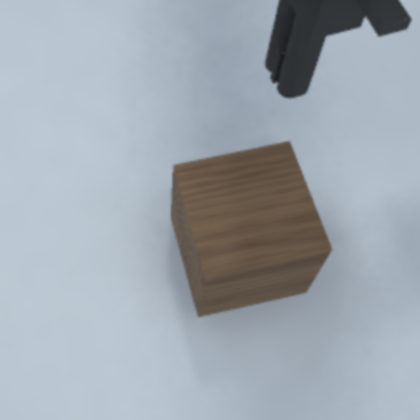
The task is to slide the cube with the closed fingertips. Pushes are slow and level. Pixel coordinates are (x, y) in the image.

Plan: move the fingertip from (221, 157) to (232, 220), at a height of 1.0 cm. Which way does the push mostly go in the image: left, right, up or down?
down

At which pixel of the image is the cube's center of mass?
(242, 231)

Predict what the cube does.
It slides along with almost no turn.
